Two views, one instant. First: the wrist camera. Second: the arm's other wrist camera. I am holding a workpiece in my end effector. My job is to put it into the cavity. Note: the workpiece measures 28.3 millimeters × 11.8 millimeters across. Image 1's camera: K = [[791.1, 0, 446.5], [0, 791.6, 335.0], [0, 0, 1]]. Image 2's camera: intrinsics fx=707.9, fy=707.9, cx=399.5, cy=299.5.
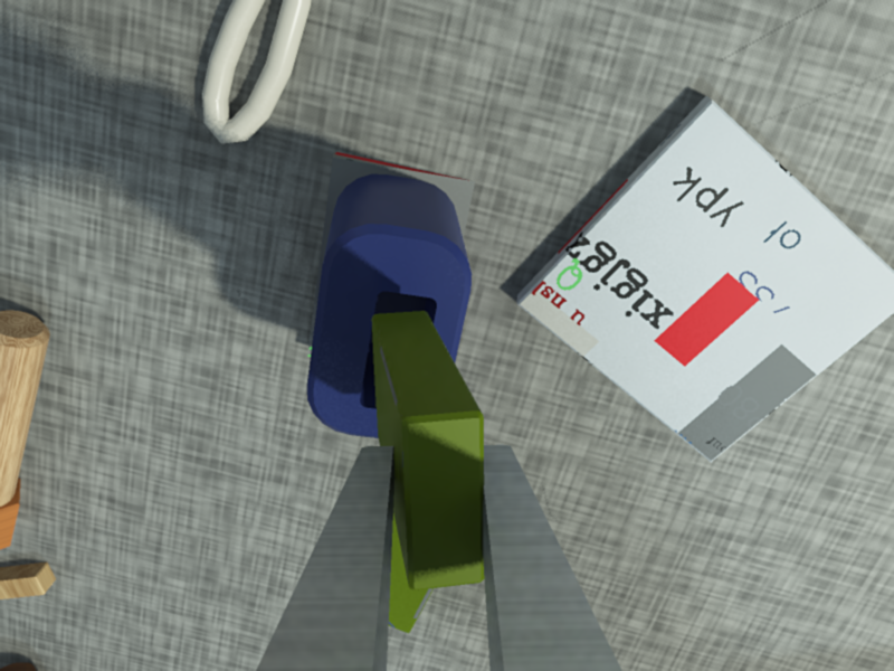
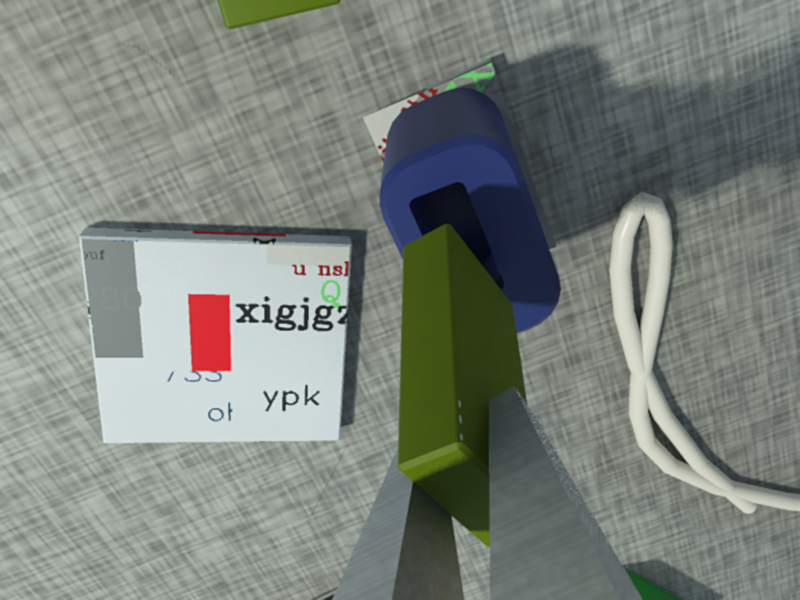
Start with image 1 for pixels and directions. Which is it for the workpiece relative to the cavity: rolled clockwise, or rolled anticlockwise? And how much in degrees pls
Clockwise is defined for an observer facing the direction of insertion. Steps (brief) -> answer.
Across its tip, its midline runs from (378, 377) to (425, 373)
Matched to the cavity, that would run from (378, 373) to (425, 378)
So it's rolled about 11° anticlockwise
So: anticlockwise, 11°

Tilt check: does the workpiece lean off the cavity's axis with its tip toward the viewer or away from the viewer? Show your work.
Tip at (402, 375)
50 mm back along its center line: (438, 484)
If it were straight, that would be at (406, 531)
The difference has a component of 42.0 px toward the viewer
At about 5.17 px/mm, that's 42.0 / 5.17 = 8.1 mm
Its back end leans asin(8.1 / 50) = 9° that way, so its tip points away from the viewer
So: away

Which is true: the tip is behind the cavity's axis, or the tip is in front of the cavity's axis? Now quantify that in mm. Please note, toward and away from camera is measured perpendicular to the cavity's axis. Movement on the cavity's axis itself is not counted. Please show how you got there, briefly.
Image 1: tip at (402, 375), cavity at (397, 354)
Image 2: tip at (459, 276), cavity at (458, 246)
Let g be the gap along the axis, d the offset away from image 1's camera, and s the offset to the right in image 1
s ≈ 0.9 mm
In image 1 it looks 4.5 mm out along the axis: 0.46 g + 0.89 d = 4.5
In image 2 it looks 6.6 mm out along the axis: 0.44 g - 0.81 d + 0.39 s = 6.6
Solving: g = 12.0 mm, d = -1.2 mm
So: in front, 1.2 mm
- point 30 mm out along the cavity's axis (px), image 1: (398, 426)
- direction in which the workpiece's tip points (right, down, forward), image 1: [-0.17, -0.29, 0.94]
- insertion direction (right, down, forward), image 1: [-0.06, -0.44, 0.89]
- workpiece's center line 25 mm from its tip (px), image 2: (465, 358)
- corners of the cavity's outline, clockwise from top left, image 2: (406, 201), (462, 179), (506, 288), (454, 306)
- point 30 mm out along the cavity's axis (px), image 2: (465, 313)
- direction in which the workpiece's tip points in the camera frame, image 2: [0.02, -0.66, 0.75]
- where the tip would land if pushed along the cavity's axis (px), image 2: (457, 251)
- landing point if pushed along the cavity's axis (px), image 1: (401, 349)

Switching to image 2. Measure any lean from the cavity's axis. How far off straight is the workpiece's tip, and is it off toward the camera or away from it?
11°, toward the camera

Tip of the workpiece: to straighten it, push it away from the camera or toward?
Away

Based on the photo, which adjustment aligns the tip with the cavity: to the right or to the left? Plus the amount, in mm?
right, 0.3 mm

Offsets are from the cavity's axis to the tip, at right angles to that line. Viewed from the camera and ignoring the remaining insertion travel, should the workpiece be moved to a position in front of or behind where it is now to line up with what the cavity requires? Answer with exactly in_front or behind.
in_front

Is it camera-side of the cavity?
No.
